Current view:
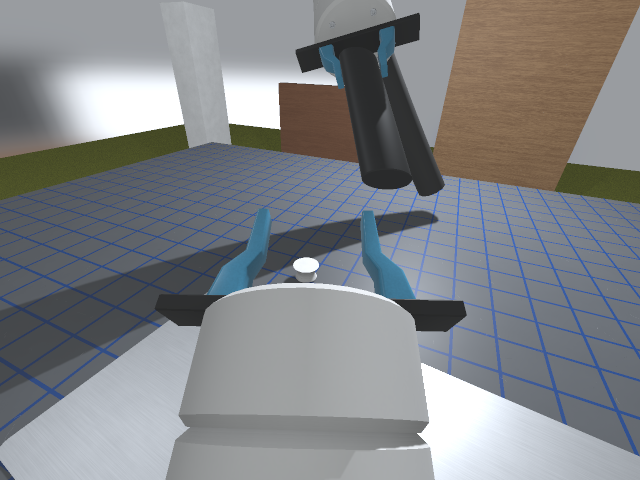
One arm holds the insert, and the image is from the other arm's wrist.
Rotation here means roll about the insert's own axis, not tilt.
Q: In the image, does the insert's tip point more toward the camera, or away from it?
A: Toward
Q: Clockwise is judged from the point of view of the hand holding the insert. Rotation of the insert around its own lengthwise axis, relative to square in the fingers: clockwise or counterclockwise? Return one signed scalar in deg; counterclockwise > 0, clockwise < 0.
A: 28.7
